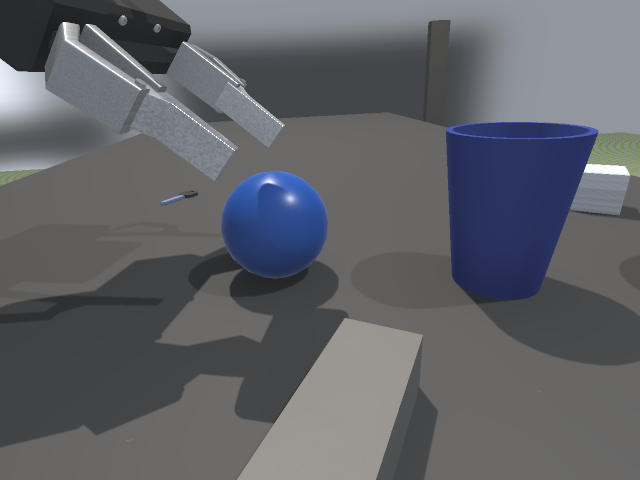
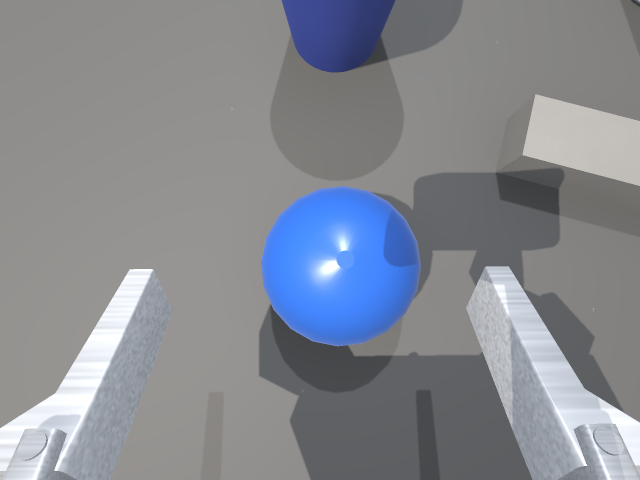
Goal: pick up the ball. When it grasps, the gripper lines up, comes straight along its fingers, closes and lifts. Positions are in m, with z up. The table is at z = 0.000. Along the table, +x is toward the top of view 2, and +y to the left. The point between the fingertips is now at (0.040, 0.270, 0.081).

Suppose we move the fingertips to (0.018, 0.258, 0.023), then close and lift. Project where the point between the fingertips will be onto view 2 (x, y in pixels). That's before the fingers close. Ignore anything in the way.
(345, 337)

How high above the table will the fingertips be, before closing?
0.023 m

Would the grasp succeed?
No
